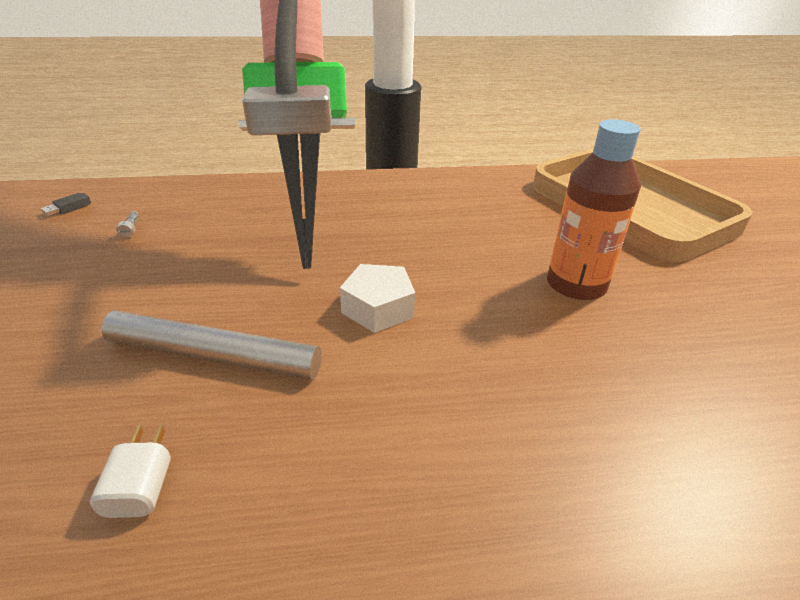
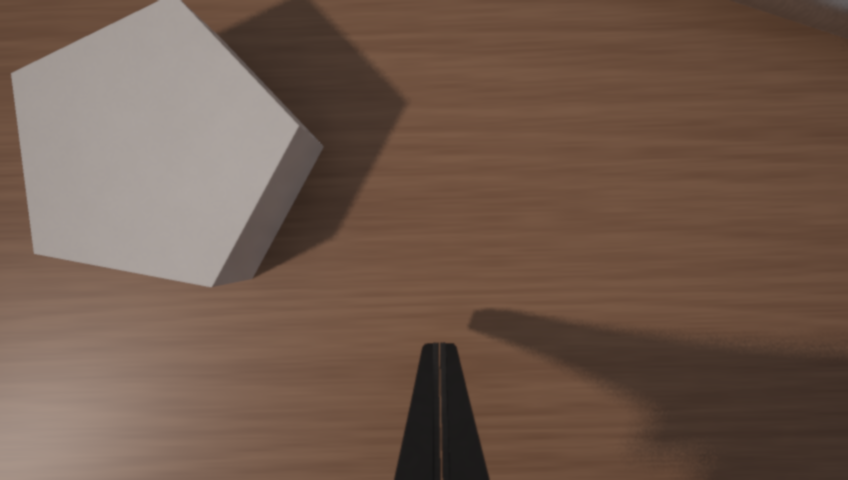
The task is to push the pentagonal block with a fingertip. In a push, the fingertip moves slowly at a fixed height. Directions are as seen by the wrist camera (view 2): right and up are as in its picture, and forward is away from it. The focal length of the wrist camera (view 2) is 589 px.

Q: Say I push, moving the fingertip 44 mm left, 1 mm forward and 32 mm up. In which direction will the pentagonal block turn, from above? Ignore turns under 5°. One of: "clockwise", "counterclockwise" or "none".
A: none

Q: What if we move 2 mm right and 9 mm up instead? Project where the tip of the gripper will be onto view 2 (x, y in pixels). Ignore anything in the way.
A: [446, 308]

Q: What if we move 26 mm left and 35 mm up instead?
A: [316, 184]
